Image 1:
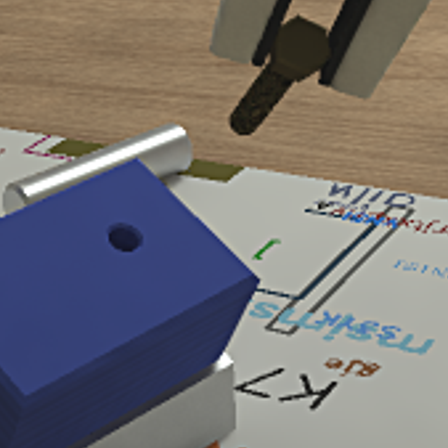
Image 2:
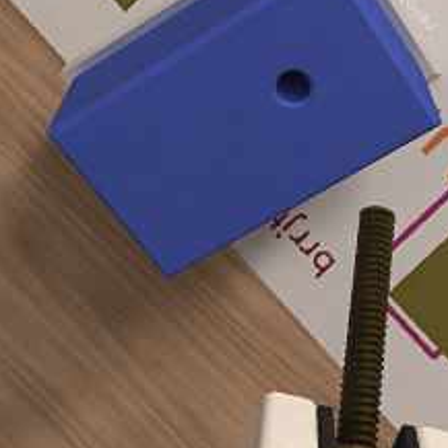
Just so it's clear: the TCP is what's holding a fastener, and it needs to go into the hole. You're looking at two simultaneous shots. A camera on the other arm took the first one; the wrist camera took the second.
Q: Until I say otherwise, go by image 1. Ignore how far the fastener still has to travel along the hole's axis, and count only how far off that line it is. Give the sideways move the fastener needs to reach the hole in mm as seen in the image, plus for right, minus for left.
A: -13.7 mm

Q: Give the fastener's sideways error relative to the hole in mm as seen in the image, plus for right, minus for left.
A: +13.7 mm

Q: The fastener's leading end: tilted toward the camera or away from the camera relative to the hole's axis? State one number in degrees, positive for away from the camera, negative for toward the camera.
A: 30

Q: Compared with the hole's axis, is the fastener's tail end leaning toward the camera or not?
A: Yes
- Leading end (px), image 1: (243, 122)
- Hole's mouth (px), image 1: (124, 237)
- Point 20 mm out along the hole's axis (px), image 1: (149, 174)
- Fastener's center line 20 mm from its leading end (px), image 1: (268, 89)
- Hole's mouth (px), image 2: (293, 88)
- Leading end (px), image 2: (377, 214)
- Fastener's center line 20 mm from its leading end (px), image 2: (366, 330)
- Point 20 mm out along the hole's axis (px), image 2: (295, 131)
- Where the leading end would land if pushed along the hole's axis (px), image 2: (356, 109)
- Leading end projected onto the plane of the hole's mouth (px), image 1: (183, 257)

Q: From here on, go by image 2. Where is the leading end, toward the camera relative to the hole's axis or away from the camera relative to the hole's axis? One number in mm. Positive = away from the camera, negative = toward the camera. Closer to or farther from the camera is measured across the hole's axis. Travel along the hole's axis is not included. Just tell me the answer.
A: 6.5

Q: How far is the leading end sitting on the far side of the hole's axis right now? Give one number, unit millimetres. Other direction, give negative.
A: 6.5

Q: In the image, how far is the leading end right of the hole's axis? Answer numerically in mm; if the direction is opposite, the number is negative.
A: 12.1

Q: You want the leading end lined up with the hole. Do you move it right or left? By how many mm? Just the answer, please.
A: 12.1 mm left
